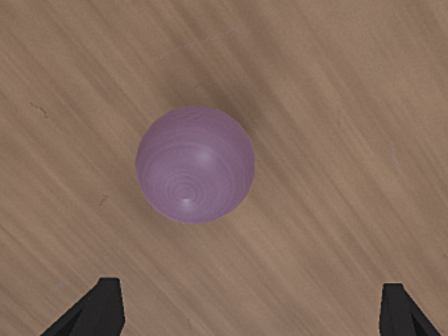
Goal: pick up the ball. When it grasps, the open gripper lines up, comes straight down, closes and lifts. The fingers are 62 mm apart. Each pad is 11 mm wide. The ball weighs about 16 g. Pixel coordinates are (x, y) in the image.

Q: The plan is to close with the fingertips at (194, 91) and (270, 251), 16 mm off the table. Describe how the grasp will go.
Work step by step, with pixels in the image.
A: Way in: clear.
The fingers overlap it by 21 mm from their tips.
Width at the pads: 35 mm
Once gripped, the pads press on it about 10° from head-on.
Weight: about 16 g
Center of mass: (196, 164), 9 mm horizontally from the middle of where it's gripped
The pads can hold that.
Answer: It's held firmly, and lifts cleanly.
